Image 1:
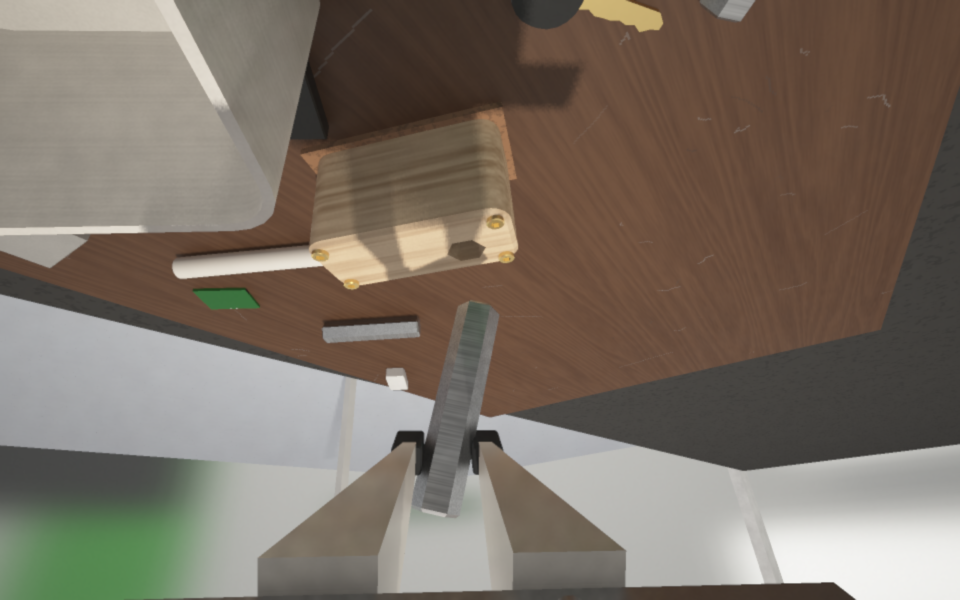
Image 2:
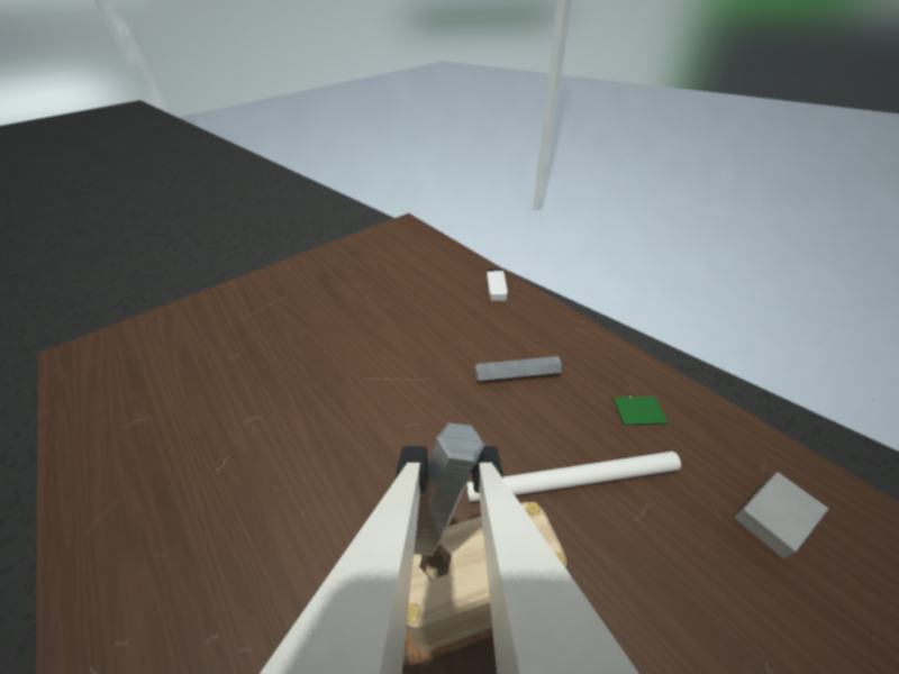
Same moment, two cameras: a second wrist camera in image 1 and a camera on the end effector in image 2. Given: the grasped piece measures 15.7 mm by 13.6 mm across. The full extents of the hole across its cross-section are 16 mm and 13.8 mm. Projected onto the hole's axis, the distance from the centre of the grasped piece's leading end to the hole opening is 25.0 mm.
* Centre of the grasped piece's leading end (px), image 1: (479, 307)
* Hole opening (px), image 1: (466, 250)
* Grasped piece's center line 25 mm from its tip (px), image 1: (465, 372)
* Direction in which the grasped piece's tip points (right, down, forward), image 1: [0.20, -0.89, 0.40]
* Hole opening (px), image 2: (435, 561)
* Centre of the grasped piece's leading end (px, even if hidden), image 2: (423, 538)
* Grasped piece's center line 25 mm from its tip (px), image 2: (434, 509)
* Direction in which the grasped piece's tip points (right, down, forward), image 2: [-0.21, 0.77, 0.60]
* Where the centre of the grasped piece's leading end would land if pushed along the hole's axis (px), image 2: (428, 561)
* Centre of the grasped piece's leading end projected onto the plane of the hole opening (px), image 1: (474, 250)

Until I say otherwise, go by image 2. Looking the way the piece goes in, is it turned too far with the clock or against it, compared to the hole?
With it

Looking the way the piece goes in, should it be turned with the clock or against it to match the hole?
Against it

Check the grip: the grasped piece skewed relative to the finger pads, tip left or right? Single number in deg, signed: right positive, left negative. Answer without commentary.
-12.4

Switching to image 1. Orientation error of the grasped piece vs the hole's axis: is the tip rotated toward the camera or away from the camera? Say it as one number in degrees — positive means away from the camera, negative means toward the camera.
-0.7
